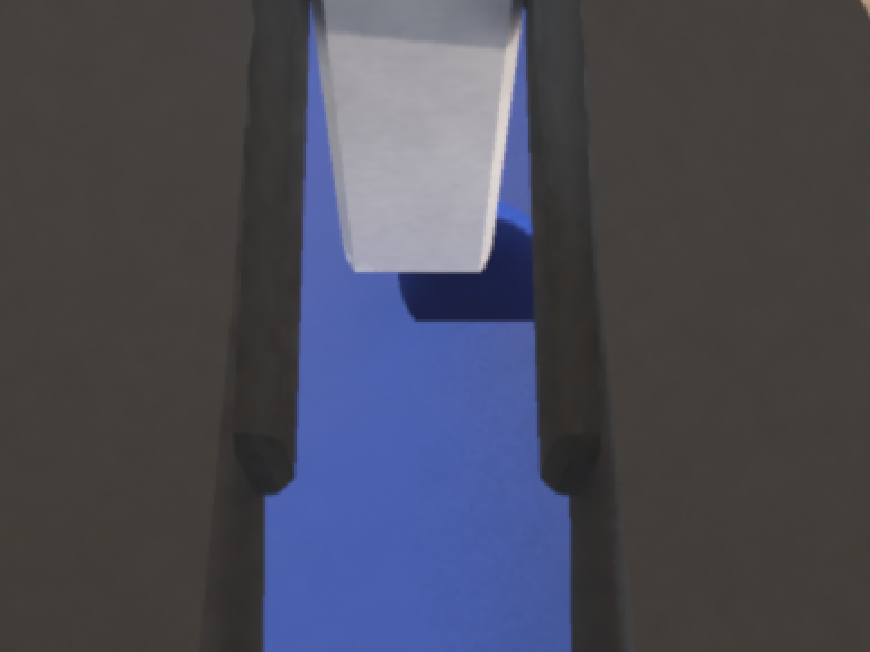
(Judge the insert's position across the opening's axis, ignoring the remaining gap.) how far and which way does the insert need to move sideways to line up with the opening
3.6 mm right
